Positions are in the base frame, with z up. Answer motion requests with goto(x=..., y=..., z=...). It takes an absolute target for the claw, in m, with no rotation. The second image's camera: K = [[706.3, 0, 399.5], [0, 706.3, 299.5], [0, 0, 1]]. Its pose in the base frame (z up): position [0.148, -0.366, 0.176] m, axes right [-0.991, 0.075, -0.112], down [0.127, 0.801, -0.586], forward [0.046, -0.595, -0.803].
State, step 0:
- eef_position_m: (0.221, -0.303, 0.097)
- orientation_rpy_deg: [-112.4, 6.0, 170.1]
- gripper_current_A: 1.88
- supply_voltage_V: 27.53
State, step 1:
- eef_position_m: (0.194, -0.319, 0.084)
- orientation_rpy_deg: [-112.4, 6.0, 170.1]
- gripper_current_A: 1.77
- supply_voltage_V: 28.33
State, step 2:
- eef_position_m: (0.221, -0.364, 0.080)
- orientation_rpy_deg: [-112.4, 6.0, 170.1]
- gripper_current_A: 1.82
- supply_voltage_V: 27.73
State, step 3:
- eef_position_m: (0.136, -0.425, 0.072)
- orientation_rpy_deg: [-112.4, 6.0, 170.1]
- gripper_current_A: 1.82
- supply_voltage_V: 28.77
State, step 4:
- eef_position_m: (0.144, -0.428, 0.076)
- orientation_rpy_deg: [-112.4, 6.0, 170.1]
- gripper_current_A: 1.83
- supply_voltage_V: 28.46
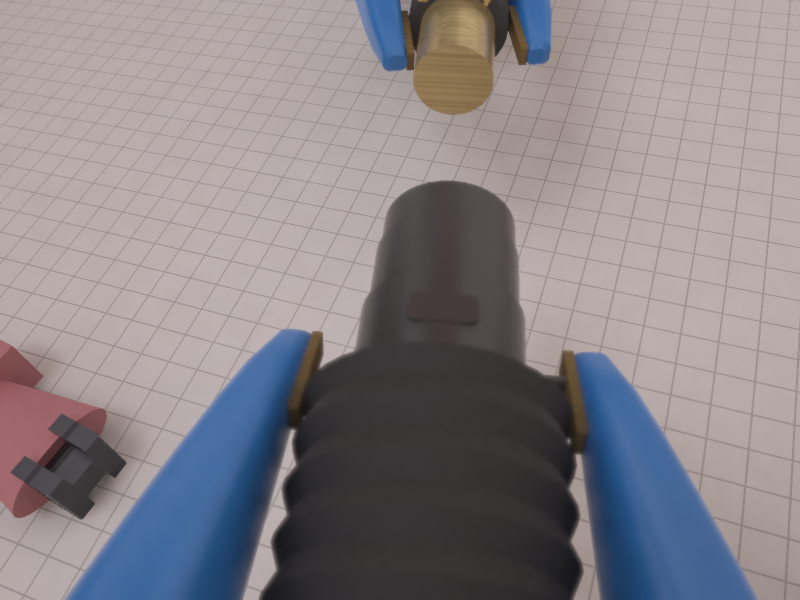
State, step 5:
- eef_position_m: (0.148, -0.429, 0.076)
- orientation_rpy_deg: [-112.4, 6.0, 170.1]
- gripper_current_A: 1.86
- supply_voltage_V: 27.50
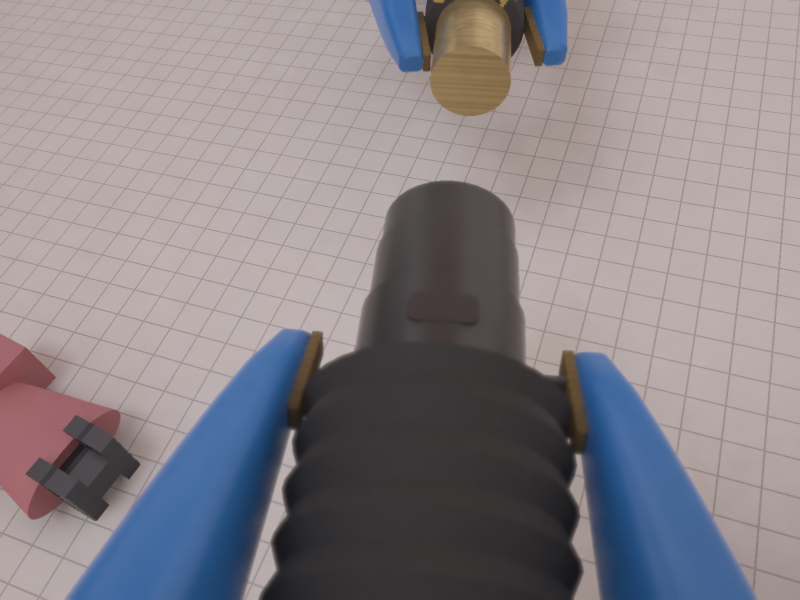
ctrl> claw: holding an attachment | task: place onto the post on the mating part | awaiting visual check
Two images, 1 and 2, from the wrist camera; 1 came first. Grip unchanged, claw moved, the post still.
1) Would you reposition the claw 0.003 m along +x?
goto(x=0.151, y=-0.429, z=0.076)
